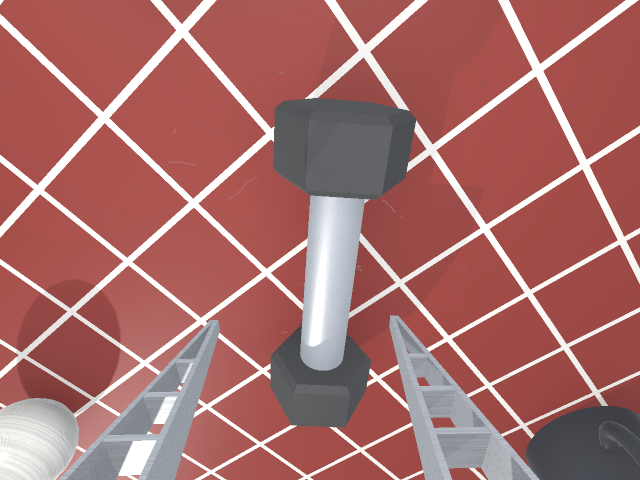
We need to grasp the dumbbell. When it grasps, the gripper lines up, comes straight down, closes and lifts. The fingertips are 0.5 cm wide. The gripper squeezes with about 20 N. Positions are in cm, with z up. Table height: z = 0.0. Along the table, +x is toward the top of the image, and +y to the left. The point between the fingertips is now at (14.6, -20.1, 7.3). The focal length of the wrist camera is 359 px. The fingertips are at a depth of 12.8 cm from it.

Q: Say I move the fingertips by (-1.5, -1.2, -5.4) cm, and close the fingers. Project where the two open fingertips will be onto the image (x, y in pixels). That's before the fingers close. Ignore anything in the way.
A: (273, 278) and (392, 275)

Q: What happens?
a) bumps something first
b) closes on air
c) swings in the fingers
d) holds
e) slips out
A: d

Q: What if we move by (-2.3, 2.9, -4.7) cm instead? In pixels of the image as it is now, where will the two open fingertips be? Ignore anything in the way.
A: (190, 299) and (311, 296)

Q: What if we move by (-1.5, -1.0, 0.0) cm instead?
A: (251, 356) and (413, 352)
